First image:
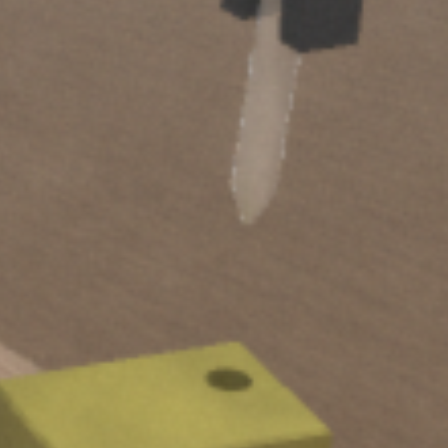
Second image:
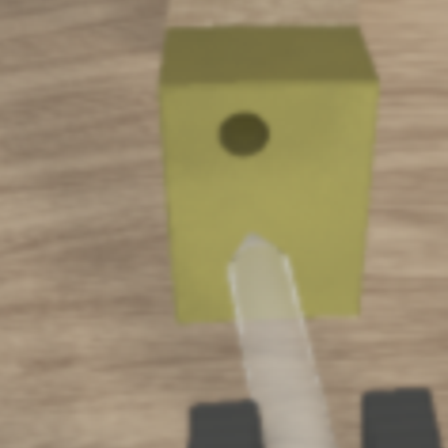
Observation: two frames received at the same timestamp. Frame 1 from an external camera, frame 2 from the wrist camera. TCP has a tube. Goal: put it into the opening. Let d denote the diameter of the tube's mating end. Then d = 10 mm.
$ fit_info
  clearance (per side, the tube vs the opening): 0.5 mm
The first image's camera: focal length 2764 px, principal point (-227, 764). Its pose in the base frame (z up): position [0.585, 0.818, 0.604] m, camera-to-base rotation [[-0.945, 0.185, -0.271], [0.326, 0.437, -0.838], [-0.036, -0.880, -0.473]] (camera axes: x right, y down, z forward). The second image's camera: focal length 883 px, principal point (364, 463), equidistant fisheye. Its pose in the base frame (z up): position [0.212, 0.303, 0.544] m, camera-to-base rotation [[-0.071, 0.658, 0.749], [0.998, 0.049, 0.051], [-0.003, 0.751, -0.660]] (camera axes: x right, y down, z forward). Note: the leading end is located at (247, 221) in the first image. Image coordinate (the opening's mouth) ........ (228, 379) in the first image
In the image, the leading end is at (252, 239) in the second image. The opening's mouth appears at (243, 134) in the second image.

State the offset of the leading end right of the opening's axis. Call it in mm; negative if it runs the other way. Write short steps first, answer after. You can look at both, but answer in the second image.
Leading end at (252, 239), opening at (243, 134)
Gap along the axis ≈ 39.2 mm
Pushed straight in, it lands at (245, 135)
Its miss has a component of 1.8 px right
Scale that way ≈ 4.79 px/mm
Offset = 1.8 / 4.79 = 0.4 mm
=> 0.4
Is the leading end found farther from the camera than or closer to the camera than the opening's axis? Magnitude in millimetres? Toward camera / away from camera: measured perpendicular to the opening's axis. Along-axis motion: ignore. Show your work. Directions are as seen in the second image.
The second image: leading end at (252, 239), opening at (243, 134)
The first image: leading end at (247, 221), opening at (228, 379)
Let g be the gap along the axis, d the offset away from the second image's camera, and s the offset to the right in the second image
s ≈ 0.4 mm
In the second image it looks 18.4 mm out along the axis: 0.46 g + 0.89 d = 18.4
In the first image it looks 34.6 mm out along the axis: 0.89 g - 0.25 d - 0.39 s = 34.6
Solving: g = 39.2 mm, d = 0.4 mm
=> Farther, 0.4 mm
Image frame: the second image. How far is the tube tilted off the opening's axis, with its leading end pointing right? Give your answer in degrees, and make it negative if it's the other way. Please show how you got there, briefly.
Leading end at (252, 239)
30 mm back along its center line: (276, 351)
If it were straight, that would be at (260, 353)
The difference has a component of 16.2 px right
At about 6.74 px/mm, that's 16.2 / 6.74 = 2.4 mm
Its rear end leans asin(2.4 / 30) = 5° that way, so its leading end points left
=> -5
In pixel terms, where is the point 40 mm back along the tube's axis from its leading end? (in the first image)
(276, 52)
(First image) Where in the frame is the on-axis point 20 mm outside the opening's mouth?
(238, 300)
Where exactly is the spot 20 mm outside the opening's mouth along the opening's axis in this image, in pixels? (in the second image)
(246, 182)
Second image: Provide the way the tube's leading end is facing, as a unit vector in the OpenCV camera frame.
[-0.21, -0.74, 0.64]
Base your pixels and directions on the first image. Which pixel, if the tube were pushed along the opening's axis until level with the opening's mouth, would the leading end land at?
(228, 380)
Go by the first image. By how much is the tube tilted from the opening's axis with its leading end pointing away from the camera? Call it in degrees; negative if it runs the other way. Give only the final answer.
4
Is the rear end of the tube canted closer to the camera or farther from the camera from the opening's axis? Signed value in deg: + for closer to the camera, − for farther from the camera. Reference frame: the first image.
4
